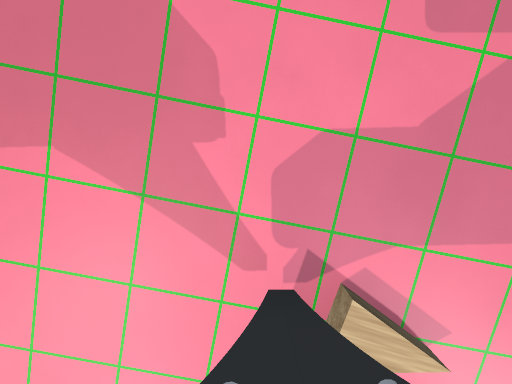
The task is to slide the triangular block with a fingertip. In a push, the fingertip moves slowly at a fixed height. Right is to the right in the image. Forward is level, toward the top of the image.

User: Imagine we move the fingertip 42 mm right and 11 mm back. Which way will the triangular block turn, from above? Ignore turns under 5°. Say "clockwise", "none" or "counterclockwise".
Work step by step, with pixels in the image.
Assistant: The push goes from (280, 296) to (365, 318).
In the image, it goes mostly right.
The center of mass is at (368, 337).
The push's line passes above the center of mass.
Pushing right, above the center of mass, turns it clockwise.
Answer: clockwise

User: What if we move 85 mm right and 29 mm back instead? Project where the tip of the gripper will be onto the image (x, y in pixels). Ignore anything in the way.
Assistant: (448, 349)

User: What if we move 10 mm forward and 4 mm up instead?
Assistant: (281, 281)

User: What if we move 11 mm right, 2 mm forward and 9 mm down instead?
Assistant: (301, 283)
